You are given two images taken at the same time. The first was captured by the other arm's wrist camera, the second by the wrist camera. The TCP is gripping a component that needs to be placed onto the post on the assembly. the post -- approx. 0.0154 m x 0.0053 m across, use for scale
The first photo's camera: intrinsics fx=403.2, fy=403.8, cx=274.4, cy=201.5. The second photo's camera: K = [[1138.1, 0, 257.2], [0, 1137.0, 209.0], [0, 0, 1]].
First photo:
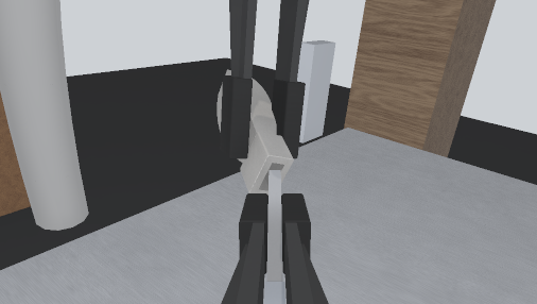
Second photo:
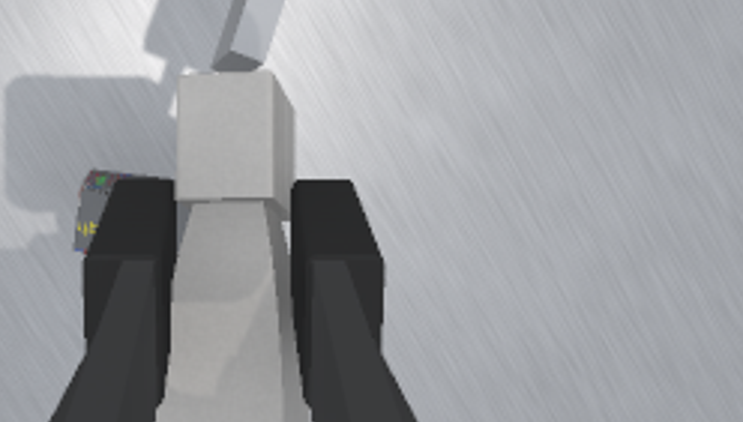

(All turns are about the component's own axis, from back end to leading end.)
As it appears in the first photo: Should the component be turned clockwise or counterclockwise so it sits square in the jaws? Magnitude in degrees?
counterclockwise, 11 degrees
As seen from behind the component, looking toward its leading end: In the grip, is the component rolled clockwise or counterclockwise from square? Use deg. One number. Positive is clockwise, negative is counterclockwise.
-11
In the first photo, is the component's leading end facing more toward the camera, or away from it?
toward
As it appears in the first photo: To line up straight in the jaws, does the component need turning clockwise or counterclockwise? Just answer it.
counterclockwise
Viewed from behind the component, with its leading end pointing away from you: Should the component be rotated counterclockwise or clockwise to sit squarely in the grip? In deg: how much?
clockwise, 11 degrees
